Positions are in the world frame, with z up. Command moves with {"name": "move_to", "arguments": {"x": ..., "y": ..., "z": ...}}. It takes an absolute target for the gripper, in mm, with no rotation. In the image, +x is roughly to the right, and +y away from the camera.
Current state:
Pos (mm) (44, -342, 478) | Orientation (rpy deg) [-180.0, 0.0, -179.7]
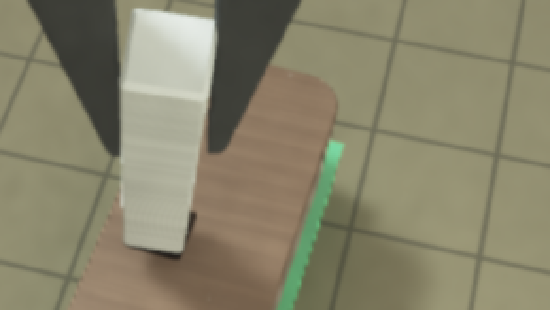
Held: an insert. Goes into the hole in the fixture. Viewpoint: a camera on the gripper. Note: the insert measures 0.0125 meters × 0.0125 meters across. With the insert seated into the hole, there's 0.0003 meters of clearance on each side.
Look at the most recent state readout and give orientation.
[-180.0, 0.0, -179.7]

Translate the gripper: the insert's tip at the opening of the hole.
{"name": "move_to", "arguments": {"x": 45, "y": -340, "z": 472}}
